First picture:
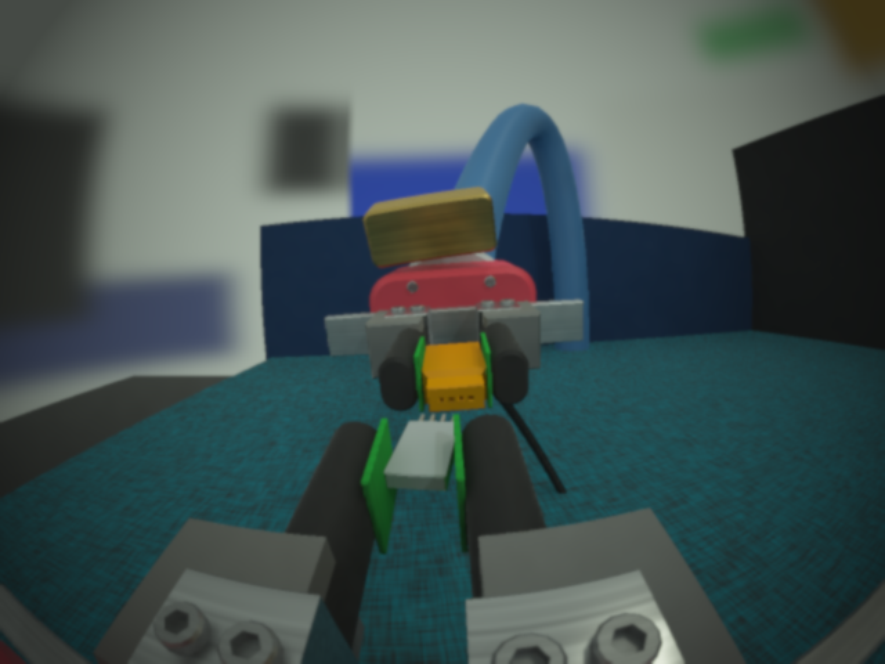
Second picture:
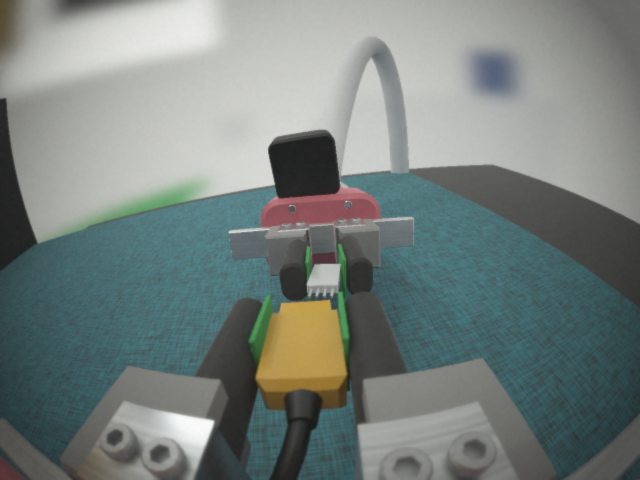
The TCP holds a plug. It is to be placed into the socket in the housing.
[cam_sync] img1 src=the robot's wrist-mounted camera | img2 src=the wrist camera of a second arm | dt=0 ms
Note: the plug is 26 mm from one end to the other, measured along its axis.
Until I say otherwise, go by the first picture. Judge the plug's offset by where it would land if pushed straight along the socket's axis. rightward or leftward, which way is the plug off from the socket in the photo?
leftward

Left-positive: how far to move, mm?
-4.4 mm

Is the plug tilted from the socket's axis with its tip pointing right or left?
Right

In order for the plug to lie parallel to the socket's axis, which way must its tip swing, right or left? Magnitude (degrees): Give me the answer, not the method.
Left, 9 deg

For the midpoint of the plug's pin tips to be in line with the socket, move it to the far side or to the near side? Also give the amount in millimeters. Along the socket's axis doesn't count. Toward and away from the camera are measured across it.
Near side, 0.3 mm

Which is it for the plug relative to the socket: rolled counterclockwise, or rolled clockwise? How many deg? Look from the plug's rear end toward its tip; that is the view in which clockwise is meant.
0 deg

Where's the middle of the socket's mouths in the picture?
(456, 399)

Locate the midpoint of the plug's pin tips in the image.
(438, 415)

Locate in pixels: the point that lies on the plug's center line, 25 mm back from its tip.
(415, 480)

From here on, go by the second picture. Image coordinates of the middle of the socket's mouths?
(306, 311)

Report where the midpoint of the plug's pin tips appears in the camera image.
(320, 297)

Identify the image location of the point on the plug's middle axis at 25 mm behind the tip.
(327, 268)

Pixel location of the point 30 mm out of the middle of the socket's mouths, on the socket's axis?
(308, 272)

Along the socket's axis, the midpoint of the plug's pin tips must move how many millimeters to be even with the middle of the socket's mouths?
8.6 mm

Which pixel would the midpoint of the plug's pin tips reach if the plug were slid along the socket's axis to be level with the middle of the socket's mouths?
(320, 310)

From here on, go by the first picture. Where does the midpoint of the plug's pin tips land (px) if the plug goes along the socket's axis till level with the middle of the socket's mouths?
(439, 400)
